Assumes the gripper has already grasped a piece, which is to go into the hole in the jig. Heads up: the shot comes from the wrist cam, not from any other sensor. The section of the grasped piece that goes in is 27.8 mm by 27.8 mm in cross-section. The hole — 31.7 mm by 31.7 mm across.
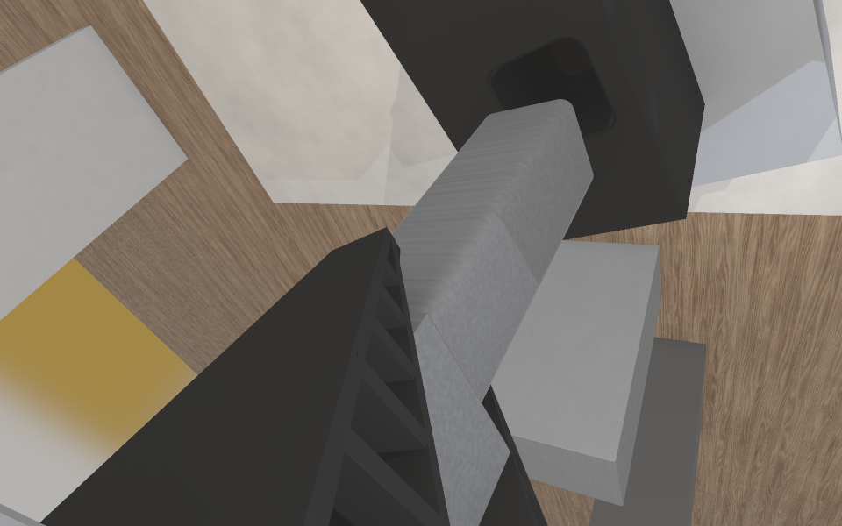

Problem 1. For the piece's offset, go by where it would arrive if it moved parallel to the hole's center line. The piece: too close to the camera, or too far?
Too far
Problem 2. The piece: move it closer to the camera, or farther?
Closer
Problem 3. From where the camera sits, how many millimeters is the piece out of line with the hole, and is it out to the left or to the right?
3.5 mm, to the right
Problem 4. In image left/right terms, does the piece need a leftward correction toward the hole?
Yes
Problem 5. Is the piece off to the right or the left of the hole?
It's off to the right.
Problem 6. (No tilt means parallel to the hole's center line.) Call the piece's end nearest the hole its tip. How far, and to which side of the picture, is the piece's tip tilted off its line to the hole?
4° to the right
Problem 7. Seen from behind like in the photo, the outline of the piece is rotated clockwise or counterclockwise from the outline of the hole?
clockwise
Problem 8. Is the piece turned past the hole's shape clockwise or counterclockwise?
clockwise
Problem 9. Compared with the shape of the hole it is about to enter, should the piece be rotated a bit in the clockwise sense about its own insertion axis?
No
